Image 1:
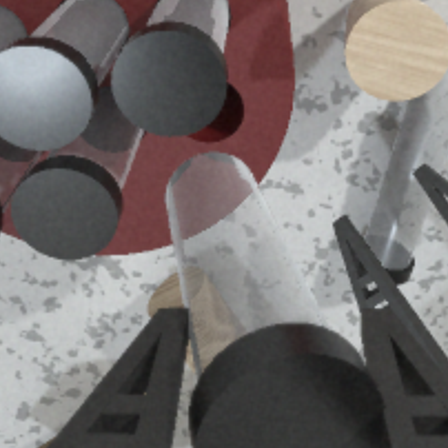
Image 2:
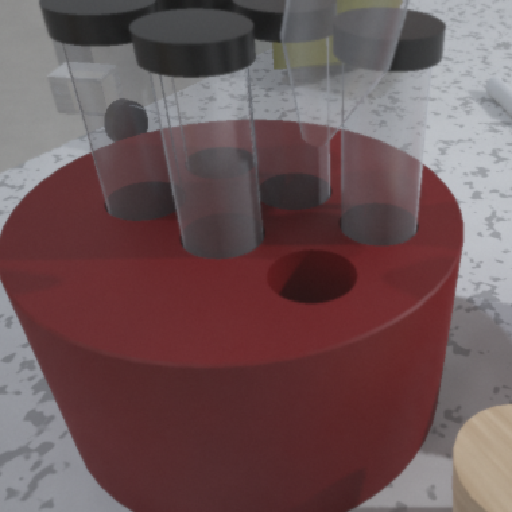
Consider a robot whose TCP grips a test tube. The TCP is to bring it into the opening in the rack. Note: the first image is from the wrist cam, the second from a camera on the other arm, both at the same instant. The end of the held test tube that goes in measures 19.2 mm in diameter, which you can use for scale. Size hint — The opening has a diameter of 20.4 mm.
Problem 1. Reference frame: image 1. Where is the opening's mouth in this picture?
(207, 110)
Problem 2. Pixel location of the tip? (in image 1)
(201, 164)
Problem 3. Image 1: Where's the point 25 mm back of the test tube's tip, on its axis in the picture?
(216, 211)
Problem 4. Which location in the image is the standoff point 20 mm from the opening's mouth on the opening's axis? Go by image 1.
(201, 143)
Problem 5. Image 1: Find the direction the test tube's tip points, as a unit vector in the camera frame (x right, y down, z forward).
[-0.21, -0.23, 0.95]
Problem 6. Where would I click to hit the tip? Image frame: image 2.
(314, 139)
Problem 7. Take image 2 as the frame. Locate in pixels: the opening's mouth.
(312, 275)
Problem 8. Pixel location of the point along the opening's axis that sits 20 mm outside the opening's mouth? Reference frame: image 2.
(309, 196)
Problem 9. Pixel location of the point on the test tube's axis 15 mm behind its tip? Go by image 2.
(333, 62)
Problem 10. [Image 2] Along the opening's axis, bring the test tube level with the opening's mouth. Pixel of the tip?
(318, 275)
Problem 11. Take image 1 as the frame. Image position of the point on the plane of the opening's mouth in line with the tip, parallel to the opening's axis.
(211, 107)
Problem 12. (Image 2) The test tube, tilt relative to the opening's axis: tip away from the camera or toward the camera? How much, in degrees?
away, 4 degrees
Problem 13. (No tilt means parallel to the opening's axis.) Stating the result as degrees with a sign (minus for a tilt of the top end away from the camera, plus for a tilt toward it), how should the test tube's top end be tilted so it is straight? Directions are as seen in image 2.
-4°
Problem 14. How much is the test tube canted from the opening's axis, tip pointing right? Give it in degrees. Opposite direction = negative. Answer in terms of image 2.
-14
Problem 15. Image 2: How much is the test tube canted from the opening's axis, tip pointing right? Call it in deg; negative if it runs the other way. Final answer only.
-14
